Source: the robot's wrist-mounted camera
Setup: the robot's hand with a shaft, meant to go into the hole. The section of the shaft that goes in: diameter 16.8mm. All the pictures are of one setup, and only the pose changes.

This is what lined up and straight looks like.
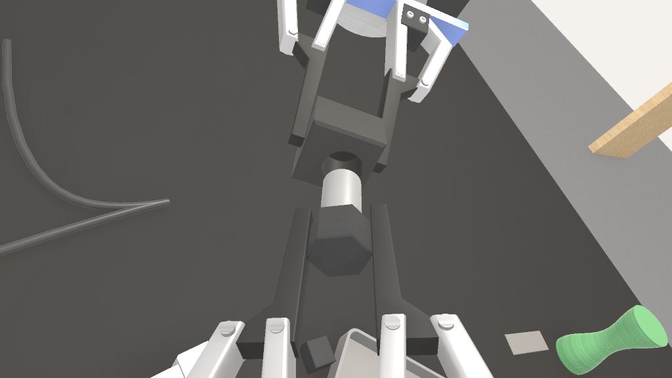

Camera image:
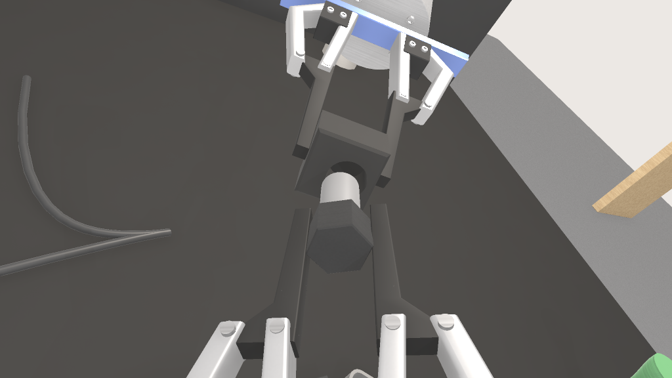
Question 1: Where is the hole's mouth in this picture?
(346, 180)
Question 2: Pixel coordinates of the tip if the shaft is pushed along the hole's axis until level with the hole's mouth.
(340, 180)
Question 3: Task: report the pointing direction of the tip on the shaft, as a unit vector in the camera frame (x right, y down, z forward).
[0.02, -0.51, 0.86]

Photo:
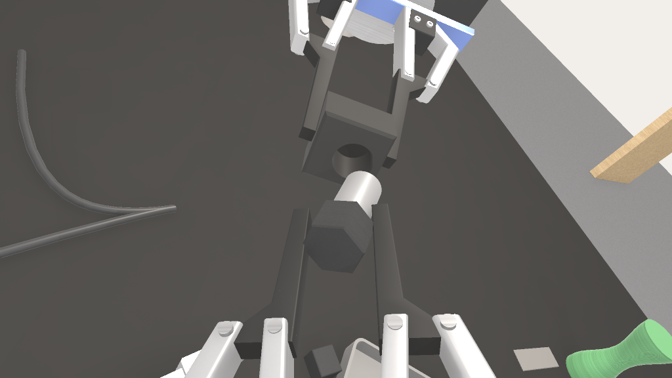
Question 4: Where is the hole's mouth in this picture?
(352, 161)
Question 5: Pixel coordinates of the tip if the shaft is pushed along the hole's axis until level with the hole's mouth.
(363, 169)
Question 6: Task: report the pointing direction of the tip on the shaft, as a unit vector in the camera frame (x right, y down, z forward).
[0.31, -0.53, 0.79]

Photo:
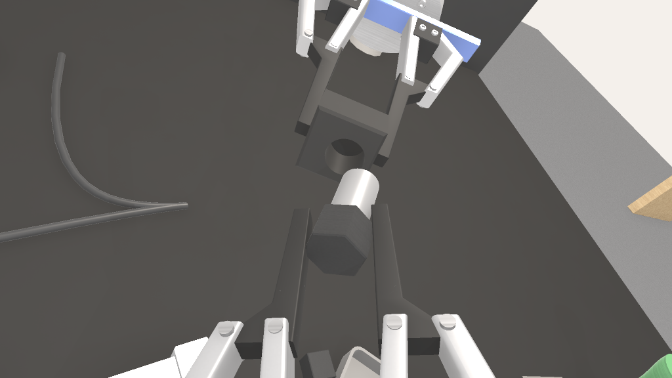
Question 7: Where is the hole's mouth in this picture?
(344, 157)
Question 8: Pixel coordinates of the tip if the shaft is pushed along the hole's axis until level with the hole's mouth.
(363, 163)
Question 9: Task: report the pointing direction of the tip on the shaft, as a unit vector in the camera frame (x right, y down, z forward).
[0.27, -0.61, 0.74]

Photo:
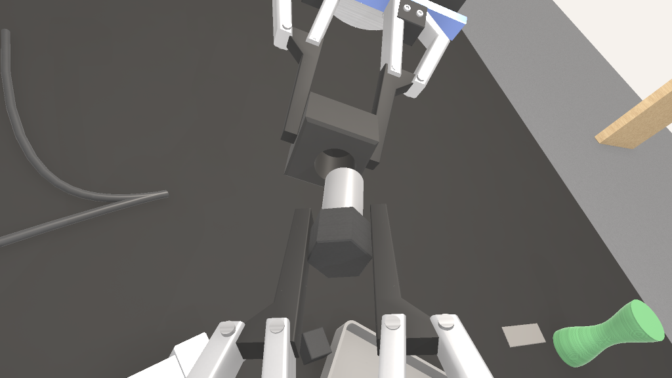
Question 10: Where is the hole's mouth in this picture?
(335, 165)
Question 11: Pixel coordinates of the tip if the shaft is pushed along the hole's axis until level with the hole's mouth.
(345, 165)
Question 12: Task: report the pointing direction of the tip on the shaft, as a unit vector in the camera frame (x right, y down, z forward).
[0.06, -0.67, 0.74]
